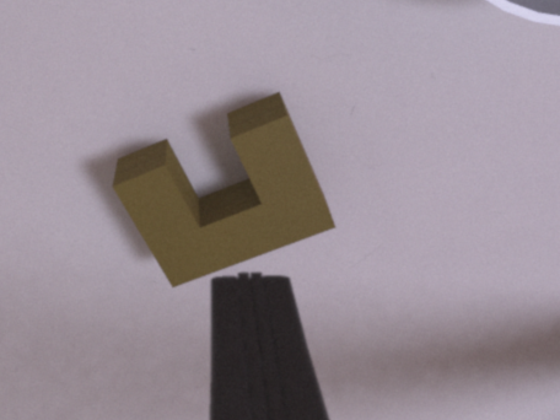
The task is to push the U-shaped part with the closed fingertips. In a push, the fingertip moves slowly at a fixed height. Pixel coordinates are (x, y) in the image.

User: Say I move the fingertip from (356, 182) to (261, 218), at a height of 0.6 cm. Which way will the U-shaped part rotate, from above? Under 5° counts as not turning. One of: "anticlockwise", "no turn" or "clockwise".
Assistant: clockwise
